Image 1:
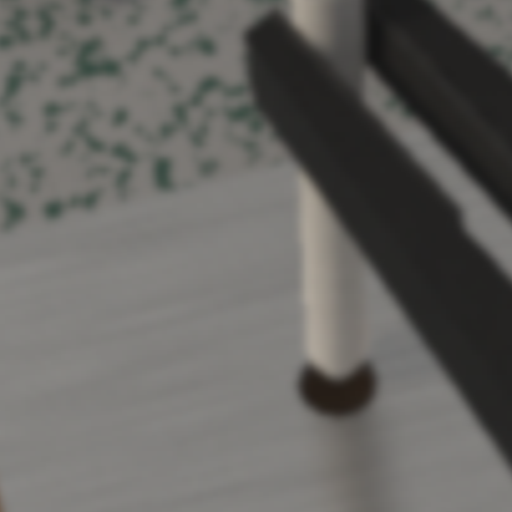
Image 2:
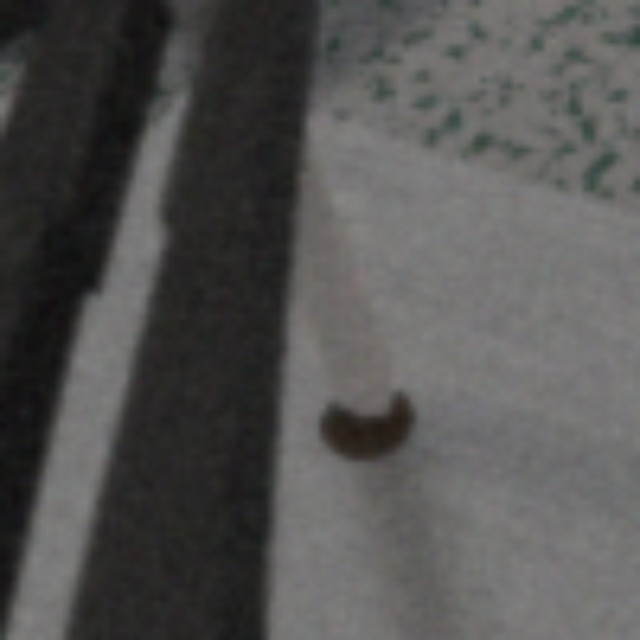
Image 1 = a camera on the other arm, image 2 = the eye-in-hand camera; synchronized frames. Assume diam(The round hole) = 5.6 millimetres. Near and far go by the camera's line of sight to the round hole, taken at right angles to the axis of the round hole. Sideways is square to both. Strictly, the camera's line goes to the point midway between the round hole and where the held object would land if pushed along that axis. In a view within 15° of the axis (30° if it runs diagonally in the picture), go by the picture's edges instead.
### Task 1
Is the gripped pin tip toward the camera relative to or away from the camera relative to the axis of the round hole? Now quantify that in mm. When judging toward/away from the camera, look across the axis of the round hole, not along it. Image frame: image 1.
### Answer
Away, 1 mm
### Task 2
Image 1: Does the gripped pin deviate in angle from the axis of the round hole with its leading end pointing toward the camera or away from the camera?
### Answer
Away
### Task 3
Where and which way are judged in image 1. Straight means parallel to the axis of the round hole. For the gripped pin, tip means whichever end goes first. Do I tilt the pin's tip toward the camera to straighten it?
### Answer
Yes.
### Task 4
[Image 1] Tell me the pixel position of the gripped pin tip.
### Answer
[338, 364]
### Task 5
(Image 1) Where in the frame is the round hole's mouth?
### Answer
[338, 383]
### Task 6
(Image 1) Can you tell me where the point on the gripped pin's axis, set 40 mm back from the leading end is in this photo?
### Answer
[328, 27]
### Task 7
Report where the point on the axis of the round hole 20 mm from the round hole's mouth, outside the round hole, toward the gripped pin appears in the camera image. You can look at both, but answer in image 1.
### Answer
[319, 206]
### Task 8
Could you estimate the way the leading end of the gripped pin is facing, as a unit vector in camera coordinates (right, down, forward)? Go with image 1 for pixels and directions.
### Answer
[-0.04, 0.47, 0.88]
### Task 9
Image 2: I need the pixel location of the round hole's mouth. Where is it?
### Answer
[367, 421]
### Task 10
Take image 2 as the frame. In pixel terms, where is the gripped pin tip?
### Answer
[373, 402]
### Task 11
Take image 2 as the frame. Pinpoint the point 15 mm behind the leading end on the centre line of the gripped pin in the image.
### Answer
[312, 253]
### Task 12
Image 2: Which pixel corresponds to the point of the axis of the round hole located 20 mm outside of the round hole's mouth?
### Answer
[295, 194]
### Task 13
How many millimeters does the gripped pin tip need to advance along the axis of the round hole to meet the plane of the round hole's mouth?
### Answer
1 mm
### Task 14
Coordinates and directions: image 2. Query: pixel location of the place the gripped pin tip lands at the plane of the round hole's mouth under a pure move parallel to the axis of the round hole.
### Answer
[377, 415]
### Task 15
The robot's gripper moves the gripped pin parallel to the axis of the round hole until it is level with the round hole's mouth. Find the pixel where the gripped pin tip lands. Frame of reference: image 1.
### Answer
[339, 375]
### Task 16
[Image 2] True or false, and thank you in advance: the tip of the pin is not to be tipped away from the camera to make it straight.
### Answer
True
